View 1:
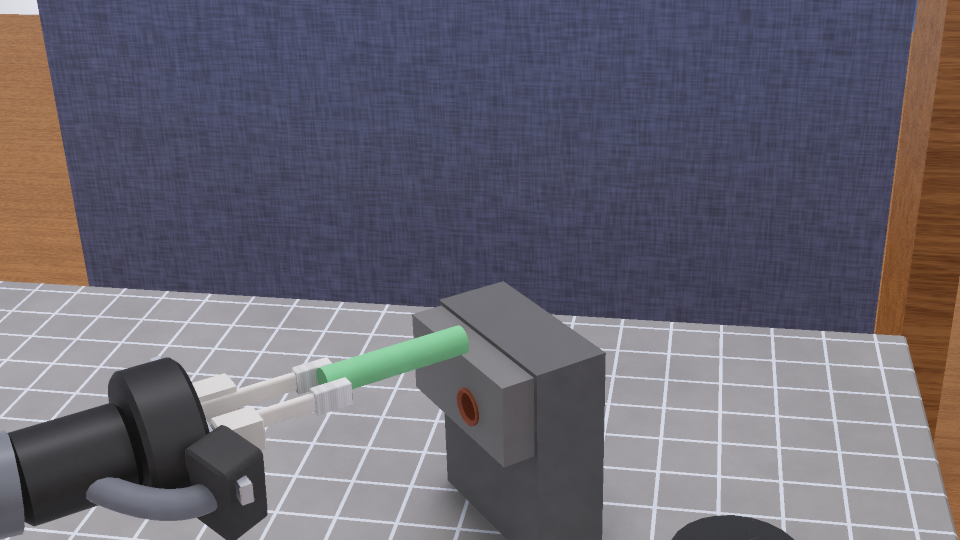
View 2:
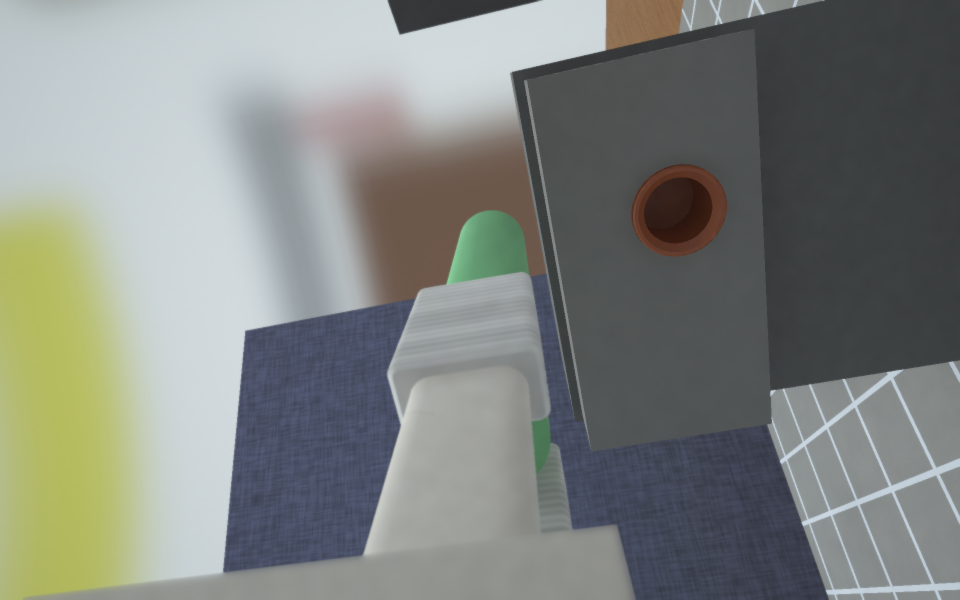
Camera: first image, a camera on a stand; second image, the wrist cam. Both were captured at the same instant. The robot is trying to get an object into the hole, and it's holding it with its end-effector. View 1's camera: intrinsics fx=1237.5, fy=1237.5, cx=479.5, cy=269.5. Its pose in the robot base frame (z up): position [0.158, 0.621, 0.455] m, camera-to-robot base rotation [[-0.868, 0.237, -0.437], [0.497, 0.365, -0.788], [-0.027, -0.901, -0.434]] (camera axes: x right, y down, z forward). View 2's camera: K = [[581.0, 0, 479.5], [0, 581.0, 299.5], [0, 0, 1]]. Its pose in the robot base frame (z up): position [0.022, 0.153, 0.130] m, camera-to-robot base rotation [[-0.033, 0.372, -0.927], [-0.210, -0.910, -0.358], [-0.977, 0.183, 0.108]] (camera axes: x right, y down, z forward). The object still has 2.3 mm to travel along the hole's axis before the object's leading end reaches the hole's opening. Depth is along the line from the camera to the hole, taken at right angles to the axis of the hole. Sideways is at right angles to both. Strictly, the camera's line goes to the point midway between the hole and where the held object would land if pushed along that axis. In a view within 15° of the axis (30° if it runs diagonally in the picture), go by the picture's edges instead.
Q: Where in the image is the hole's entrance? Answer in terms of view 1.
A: [466, 407]
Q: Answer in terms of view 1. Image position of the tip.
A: [461, 339]
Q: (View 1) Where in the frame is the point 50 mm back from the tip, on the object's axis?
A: [376, 365]
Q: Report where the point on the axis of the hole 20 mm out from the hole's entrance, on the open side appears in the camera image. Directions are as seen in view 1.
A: [433, 418]
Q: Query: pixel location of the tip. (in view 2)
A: [491, 242]
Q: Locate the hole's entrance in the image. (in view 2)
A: [680, 212]
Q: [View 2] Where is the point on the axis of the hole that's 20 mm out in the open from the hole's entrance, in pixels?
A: [708, 234]
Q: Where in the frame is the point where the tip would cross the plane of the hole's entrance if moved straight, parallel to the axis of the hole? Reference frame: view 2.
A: [491, 240]
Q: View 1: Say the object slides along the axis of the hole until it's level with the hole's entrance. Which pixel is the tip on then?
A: [465, 338]
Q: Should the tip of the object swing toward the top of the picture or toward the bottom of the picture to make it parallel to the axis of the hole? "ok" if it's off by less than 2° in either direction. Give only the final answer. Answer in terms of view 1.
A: ok
